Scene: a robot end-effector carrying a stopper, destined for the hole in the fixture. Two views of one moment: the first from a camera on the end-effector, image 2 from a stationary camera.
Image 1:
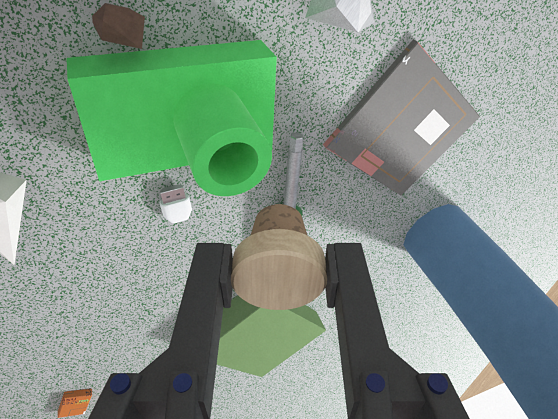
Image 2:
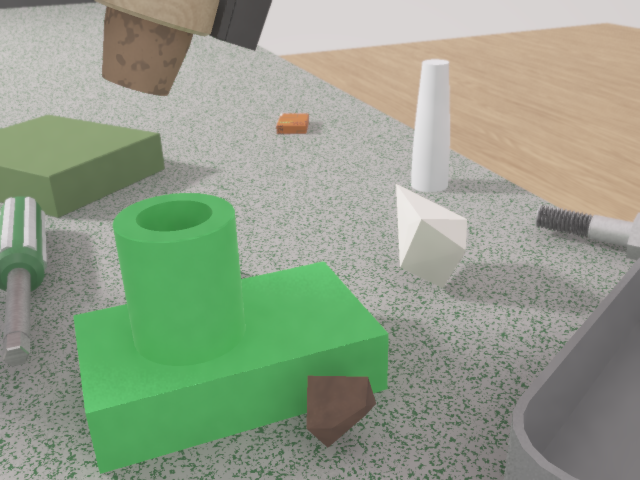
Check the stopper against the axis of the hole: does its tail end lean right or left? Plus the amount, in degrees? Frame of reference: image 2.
right, 21.3°

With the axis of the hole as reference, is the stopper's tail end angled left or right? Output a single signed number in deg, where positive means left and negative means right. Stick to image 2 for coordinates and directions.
-21.3

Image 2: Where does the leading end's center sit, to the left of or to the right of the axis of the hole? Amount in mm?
left, 5.6 mm

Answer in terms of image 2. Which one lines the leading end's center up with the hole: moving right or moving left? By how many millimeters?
right, 5.6 mm

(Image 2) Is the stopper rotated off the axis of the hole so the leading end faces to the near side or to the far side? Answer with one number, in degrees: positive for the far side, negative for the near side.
-3.5

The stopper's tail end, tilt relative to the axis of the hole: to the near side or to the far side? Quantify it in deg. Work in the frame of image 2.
far side, 3.5°
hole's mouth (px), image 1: (233, 164)
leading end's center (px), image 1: (278, 221)
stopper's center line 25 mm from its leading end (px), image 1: (278, 274)
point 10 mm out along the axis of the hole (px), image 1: (240, 178)
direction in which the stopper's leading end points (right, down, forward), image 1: [0.00, -0.68, 0.73]
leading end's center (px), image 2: (135, 85)
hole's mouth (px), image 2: (174, 215)
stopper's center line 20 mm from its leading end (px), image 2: (153, 11)
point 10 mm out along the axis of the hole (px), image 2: (170, 184)
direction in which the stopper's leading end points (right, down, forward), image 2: [-0.31, 0.91, 0.28]
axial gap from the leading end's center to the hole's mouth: 39.8 mm
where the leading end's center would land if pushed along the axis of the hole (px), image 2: (155, 218)
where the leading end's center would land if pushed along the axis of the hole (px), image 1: (246, 162)

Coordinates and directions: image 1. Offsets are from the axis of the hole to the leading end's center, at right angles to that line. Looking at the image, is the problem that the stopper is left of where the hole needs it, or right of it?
It's right of it.

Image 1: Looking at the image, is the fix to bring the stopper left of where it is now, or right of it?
The fix is to bring it left.
